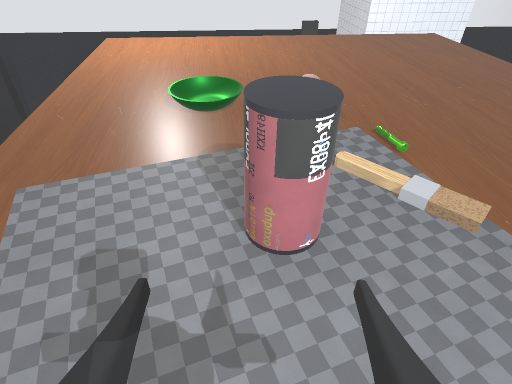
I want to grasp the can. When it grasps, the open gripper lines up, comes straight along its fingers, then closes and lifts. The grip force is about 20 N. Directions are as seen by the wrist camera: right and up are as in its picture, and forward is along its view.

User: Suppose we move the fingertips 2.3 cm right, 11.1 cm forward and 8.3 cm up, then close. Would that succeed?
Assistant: No.

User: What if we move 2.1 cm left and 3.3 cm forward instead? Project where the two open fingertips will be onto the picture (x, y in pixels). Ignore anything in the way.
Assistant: [121, 260] and [274, 262]

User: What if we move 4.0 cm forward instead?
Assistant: [180, 257] and [325, 258]
